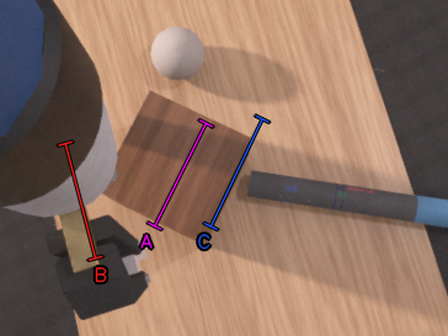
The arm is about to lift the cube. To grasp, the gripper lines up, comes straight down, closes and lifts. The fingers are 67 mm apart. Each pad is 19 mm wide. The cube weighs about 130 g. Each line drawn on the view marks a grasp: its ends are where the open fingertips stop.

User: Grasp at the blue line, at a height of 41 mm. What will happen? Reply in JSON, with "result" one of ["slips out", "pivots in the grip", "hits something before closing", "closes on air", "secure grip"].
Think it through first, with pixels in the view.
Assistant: Open fingertips: (210, 226) and (262, 119)
Way in: a finger hits the cube at (194, 216).
Answer: {"result": "hits something before closing"}
